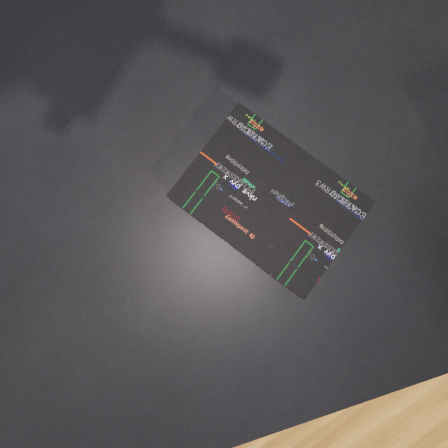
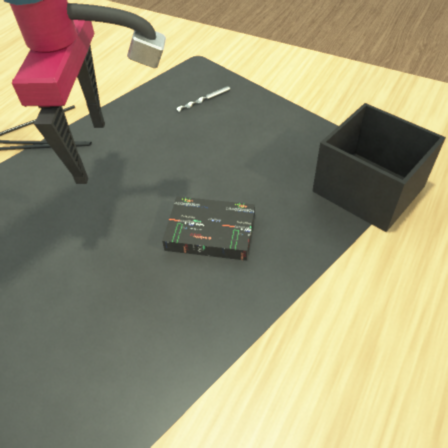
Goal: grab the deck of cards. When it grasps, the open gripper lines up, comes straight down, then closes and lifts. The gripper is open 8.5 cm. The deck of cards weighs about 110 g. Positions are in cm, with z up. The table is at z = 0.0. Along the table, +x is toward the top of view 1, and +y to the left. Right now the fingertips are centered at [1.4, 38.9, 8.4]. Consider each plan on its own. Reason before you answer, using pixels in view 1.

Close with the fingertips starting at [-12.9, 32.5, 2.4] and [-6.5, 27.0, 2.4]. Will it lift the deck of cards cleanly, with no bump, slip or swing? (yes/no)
Open fingertips: [218, 257] and [316, 143]
Their height above the table: 2.4 cm
Way in: clear.
Between the pads: nothing. They close 0.5 cm short of it.
Answer: no

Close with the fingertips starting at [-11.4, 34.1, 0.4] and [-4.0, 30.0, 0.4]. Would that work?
Open fingertips: [193, 232] and [258, 115]
Their height above the table: 0.4 cm
Way in: clear.
The fingers overlap it by 1.5 cm from their tips.
Width at the pads: 7.1 cm
Once gripped, the pads press on it about 10° from head-on.
Weight: about 110 g
Center of mass: [268, 201], 3.2 cm horizontally from the middle of where it's gripped
The pads can hold that.
Answer: Yes

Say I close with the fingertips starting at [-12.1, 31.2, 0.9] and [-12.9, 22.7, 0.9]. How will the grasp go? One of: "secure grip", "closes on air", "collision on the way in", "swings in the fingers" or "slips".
Open fingertips: [241, 243] and [382, 257]
Their height above the table: 0.9 cm
Way in: a finger hits the deck of cards at [242, 234].
Answer: collision on the way in
